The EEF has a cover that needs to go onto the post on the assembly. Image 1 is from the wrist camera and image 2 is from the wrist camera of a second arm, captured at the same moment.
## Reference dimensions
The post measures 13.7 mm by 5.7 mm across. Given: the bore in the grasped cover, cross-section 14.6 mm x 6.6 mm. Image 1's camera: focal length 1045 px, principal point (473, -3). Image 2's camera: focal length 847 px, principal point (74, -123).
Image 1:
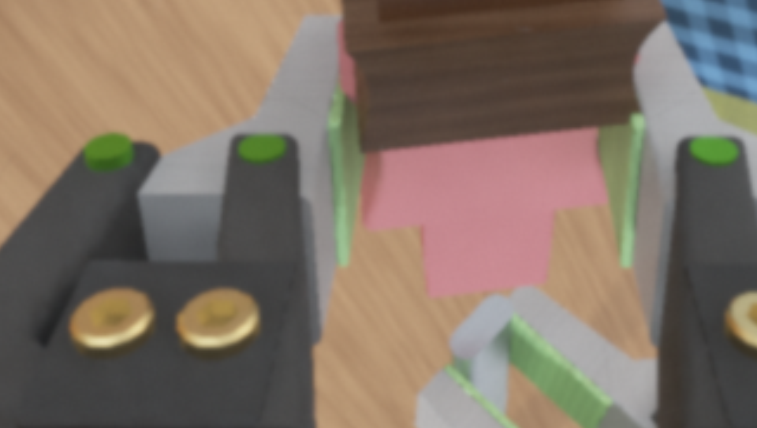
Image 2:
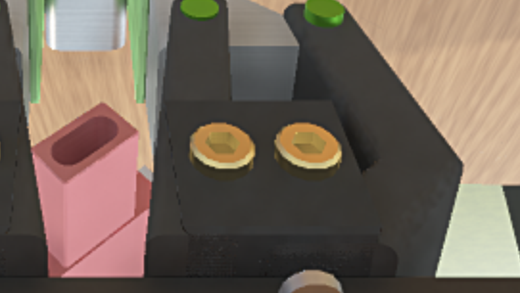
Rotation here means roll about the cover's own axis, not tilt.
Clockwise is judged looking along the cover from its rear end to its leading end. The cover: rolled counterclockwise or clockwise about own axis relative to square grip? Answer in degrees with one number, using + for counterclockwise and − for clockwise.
+8
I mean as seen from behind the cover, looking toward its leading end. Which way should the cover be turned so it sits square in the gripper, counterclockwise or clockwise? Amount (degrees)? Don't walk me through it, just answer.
clockwise, 8°
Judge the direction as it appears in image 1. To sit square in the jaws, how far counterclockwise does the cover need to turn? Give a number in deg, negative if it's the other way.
-8
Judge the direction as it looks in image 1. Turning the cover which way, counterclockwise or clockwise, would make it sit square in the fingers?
clockwise
